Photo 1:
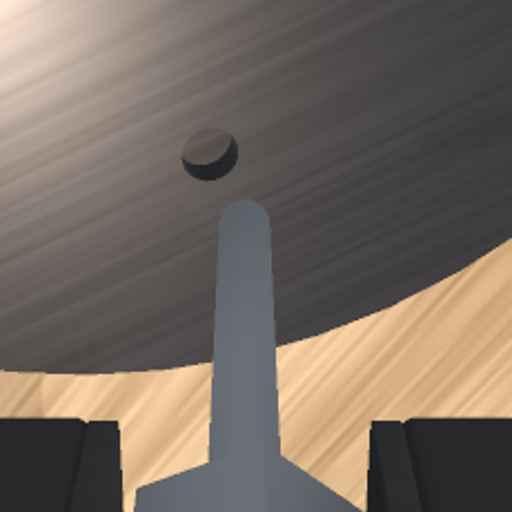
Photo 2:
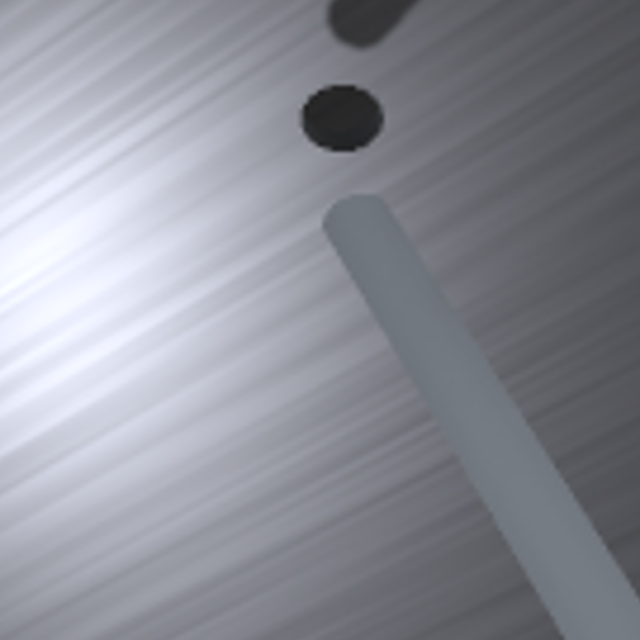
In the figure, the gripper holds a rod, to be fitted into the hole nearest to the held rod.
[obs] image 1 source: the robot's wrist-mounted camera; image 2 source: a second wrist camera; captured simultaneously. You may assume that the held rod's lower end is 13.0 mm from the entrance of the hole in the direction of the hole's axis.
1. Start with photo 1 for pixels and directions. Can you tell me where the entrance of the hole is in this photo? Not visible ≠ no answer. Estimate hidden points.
[210, 154]
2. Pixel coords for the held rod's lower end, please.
[244, 223]
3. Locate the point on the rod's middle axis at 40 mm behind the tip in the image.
[244, 451]
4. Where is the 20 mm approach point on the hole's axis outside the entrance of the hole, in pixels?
[261, 274]
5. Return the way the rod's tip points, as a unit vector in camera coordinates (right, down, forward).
[0.00, -0.51, 0.86]
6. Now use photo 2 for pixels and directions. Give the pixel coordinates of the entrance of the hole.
[342, 118]
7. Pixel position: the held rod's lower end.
[356, 219]
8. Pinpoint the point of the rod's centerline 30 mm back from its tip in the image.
[562, 555]
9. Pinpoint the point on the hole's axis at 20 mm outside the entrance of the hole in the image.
[366, 268]
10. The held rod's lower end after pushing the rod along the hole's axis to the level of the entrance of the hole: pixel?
[340, 125]
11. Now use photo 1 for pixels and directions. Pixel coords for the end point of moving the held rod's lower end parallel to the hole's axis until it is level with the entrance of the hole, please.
[212, 149]
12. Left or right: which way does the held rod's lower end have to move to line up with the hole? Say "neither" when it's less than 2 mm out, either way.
neither
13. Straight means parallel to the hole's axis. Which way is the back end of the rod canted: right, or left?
It's canted left.
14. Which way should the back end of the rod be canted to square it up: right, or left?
It should be canted right.
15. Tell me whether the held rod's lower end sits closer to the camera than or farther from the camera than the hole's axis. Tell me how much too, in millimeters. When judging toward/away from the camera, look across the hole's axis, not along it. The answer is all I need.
Closer, 0.4 mm
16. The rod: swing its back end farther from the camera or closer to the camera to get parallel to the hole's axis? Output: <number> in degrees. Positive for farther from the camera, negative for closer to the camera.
16
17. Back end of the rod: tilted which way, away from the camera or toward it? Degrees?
Toward the camera, 16°
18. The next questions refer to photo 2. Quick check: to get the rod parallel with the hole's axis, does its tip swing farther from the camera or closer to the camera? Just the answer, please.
Farther
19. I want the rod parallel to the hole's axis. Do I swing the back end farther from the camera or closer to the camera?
Closer
